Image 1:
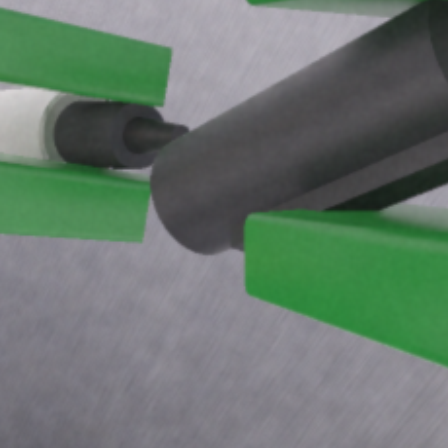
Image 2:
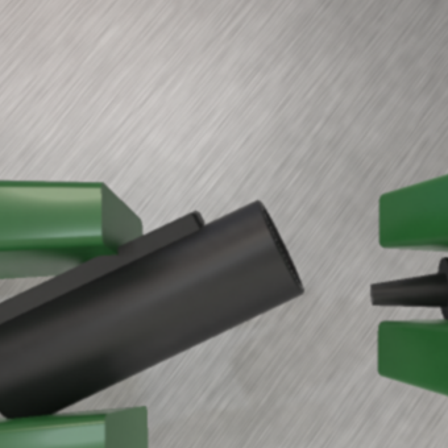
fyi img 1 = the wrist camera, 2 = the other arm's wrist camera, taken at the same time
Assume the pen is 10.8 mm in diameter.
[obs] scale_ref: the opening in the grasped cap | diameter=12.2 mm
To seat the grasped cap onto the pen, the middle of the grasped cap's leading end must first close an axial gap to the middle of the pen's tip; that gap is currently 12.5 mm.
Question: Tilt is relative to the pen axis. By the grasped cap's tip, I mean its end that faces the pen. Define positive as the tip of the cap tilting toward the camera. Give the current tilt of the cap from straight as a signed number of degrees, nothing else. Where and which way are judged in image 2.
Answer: 4

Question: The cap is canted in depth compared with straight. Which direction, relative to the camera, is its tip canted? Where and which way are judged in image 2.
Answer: Toward the camera

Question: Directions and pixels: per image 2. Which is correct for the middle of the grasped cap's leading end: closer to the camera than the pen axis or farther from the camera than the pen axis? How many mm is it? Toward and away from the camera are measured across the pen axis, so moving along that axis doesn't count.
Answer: Closer, 5.0 mm

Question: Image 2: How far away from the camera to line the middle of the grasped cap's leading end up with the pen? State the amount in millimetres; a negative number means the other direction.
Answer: +5.0

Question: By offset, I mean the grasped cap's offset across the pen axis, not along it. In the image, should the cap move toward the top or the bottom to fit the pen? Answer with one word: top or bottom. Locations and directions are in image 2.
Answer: bottom

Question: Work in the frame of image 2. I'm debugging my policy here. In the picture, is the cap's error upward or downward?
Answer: Upward

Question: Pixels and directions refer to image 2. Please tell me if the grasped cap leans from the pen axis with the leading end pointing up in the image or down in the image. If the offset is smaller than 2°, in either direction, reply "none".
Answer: Up

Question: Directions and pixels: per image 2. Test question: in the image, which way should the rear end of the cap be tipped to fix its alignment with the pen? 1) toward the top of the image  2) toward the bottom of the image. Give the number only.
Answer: 1
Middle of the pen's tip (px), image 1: [181, 136]
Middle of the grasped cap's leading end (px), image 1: [196, 196]
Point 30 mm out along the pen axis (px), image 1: [334, 141]
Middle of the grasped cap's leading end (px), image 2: [282, 246]
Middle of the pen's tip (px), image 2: [371, 294]
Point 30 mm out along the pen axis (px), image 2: [163, 309]
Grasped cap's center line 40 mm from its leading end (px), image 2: [17, 372]
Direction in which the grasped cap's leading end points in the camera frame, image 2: [0.90, -0.43, 0.03]
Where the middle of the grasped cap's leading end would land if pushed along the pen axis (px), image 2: [372, 240]
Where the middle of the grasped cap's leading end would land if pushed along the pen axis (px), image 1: [142, 190]

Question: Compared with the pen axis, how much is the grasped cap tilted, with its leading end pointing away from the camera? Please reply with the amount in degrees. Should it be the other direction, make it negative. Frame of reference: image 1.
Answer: -6

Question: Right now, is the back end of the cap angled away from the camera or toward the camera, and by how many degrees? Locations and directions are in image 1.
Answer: Away from the camera, 6 degrees
